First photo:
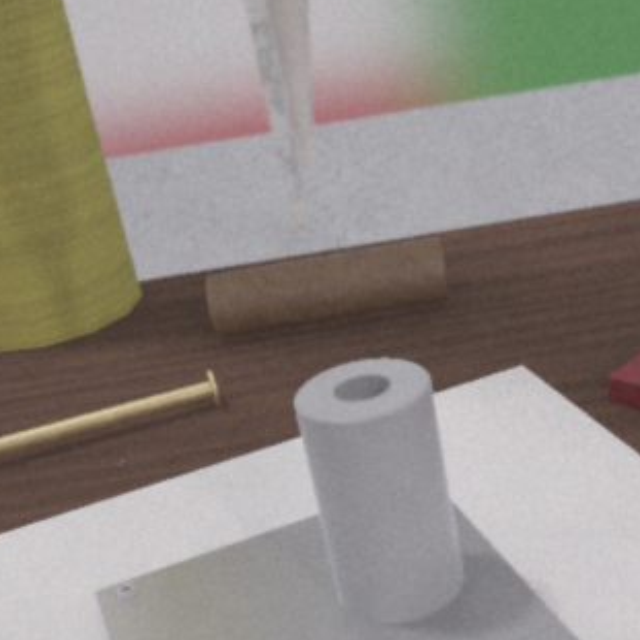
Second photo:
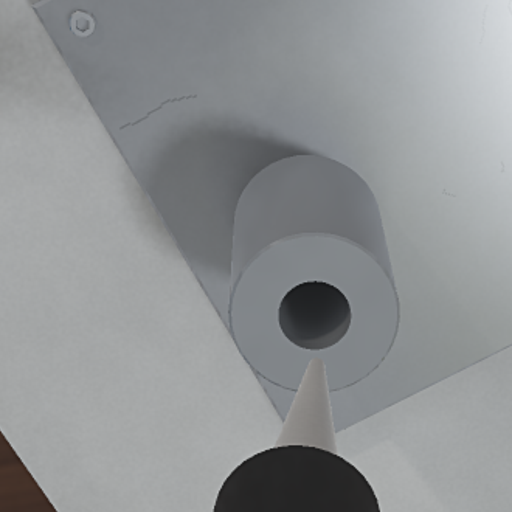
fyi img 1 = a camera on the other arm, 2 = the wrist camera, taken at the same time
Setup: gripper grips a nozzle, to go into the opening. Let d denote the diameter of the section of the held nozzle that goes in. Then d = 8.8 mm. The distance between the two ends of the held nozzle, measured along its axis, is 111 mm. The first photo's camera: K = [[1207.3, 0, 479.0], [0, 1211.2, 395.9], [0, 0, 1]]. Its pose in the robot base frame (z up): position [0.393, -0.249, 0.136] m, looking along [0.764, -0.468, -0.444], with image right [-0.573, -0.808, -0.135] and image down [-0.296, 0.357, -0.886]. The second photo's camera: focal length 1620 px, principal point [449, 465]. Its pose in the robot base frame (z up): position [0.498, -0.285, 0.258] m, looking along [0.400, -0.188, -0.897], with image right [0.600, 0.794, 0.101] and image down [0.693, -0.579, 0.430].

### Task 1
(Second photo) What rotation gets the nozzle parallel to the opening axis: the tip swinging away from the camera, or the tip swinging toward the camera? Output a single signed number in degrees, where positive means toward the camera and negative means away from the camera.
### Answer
1
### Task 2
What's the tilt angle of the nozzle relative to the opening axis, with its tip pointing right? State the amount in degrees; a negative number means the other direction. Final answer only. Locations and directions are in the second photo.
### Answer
4
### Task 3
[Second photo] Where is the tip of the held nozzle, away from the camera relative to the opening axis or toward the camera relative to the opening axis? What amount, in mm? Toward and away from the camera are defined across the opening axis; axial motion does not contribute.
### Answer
Toward, 9.2 mm
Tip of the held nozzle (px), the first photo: [309, 168]
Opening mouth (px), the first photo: [361, 387]
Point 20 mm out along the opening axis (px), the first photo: [339, 277]
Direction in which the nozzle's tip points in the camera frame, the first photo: [0.07, 0.88, 0.47]
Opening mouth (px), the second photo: [314, 315]
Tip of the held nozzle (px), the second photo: [316, 365]
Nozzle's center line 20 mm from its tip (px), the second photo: [307, 436]
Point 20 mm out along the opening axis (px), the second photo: [319, 371]
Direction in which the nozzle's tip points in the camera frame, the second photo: [-0.03, -0.41, 0.91]
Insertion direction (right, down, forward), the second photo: [-0.10, -0.43, 0.90]
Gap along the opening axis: 40.6 mm
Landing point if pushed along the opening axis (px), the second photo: [308, 251]
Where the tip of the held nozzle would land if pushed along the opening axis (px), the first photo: [358, 412]
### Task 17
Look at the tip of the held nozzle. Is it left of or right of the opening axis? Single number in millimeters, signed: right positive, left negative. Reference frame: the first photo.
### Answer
-1.4
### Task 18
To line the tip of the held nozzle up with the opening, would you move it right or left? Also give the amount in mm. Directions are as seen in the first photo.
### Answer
Right, 1.4 mm
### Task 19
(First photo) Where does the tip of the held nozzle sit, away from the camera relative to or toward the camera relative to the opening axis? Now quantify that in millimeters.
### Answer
Toward, 9.1 mm
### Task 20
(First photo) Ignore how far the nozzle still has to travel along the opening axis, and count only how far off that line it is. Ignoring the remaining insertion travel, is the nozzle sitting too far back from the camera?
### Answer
No.
